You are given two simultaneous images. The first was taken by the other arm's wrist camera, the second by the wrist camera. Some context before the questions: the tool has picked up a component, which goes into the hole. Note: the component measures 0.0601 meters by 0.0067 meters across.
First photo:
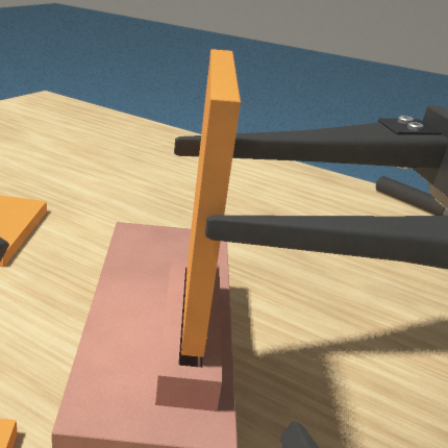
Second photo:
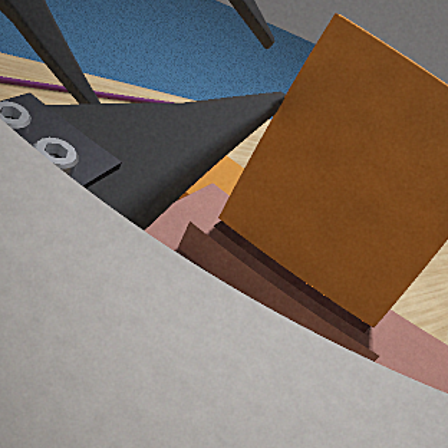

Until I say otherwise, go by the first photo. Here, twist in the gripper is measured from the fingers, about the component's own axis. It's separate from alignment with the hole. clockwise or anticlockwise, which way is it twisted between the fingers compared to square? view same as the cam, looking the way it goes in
clockwise

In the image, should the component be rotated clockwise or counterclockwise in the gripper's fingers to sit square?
counterclockwise
